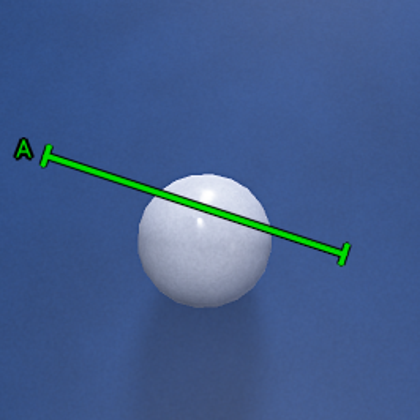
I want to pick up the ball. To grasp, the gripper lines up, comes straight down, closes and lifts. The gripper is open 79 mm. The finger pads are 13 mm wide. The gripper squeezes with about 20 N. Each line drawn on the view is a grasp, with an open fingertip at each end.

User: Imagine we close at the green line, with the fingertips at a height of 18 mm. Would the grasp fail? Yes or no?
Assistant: No
